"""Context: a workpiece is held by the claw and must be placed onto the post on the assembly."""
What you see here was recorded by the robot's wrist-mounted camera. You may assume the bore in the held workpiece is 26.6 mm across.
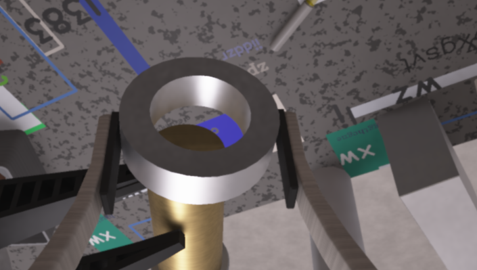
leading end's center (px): [197, 140]
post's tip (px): [184, 153]
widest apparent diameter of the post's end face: 83 px
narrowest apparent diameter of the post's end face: 62 px
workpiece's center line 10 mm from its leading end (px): [200, 117]
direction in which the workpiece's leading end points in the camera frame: [-0.14, 0.64, 0.76]
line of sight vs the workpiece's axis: 38.8°
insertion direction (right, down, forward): [-0.05, 0.70, 0.71]
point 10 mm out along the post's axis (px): [183, 131]
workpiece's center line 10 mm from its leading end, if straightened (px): [197, 114]
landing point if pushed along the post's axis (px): [198, 171]
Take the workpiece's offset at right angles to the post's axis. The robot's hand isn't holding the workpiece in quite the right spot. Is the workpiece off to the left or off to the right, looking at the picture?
It's off to the right.
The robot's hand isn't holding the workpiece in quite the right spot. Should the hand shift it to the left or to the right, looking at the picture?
It should shift it to the left.
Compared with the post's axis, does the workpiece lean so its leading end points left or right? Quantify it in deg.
4.6° left
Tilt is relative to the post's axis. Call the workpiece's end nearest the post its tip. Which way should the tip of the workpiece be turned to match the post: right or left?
Right
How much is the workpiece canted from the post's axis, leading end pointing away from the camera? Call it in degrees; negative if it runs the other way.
4.6
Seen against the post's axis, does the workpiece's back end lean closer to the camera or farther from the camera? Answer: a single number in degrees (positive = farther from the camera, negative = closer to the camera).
-4.6
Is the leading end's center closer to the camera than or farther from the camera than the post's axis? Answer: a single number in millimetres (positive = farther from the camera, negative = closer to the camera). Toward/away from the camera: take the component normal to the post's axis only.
-7.6
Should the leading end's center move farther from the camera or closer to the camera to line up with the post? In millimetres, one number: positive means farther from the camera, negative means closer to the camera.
7.6
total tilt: 6.5°
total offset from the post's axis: 8.6 mm
